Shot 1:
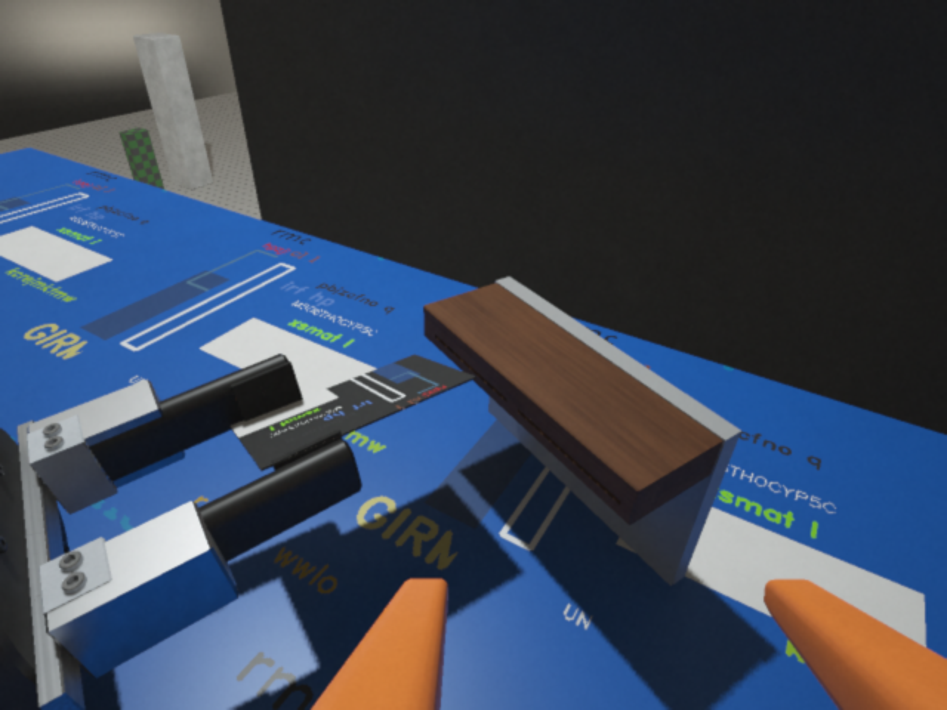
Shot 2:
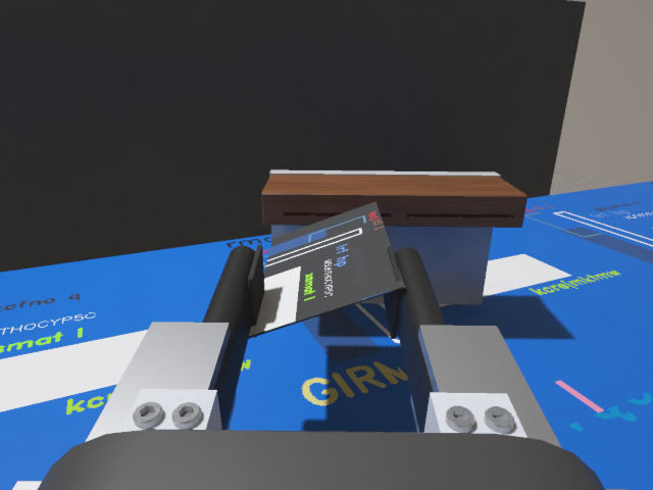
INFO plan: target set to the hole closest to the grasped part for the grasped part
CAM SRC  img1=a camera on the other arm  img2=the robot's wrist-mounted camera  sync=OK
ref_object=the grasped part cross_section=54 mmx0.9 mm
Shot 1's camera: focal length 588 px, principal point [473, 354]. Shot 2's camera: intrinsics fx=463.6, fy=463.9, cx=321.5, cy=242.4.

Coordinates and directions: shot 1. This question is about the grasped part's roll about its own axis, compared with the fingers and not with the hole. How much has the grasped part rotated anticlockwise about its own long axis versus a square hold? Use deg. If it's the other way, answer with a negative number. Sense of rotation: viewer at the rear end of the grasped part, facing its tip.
+21
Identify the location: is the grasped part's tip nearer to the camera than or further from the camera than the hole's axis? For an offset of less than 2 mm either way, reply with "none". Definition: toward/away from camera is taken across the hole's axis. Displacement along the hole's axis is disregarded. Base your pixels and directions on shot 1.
further
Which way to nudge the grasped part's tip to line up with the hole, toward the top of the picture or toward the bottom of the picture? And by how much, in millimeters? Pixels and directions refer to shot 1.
down, 4 mm
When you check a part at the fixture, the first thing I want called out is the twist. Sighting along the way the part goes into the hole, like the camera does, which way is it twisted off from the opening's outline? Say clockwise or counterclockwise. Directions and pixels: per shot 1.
counterclockwise
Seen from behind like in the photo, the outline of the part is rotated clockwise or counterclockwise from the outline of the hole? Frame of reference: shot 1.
counterclockwise
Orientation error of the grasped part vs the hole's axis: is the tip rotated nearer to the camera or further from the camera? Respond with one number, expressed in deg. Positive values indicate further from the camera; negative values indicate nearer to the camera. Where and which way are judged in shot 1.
-1
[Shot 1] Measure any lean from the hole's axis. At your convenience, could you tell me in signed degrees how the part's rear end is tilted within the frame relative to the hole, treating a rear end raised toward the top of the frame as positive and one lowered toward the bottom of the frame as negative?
-2°
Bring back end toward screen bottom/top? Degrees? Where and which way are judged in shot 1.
Toward screen top, 2°
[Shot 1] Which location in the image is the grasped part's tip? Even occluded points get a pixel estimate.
[443, 365]
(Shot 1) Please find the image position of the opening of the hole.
[468, 365]
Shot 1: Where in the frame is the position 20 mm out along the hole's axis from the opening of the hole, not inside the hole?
[428, 381]
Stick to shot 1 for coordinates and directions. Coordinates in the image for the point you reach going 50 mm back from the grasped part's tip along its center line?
[335, 408]
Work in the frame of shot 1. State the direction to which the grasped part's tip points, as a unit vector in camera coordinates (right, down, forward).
[0.82, -0.34, 0.46]
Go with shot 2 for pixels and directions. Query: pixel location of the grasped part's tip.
[323, 220]
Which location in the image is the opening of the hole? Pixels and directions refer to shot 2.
[337, 214]
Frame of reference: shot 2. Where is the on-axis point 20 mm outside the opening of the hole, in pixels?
[338, 227]
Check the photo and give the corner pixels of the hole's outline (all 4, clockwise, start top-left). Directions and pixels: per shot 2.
[284, 212], [390, 213], [390, 216], [284, 215]
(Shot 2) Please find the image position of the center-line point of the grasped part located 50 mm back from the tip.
[324, 264]
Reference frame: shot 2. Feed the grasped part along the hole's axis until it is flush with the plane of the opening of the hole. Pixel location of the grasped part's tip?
[324, 215]
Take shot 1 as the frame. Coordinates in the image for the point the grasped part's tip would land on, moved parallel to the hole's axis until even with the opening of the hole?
[459, 359]
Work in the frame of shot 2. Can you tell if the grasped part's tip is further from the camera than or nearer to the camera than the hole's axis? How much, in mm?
0 mm
